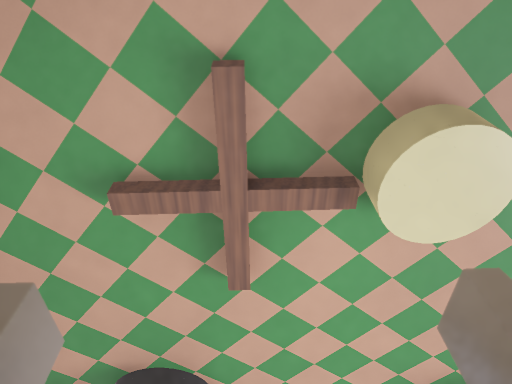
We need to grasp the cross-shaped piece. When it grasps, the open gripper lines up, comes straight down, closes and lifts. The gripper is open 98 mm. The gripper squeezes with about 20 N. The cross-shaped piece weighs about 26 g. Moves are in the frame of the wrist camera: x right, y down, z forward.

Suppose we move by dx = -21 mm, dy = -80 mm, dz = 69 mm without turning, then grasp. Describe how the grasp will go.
It's held firmly, and lifts cleanly.
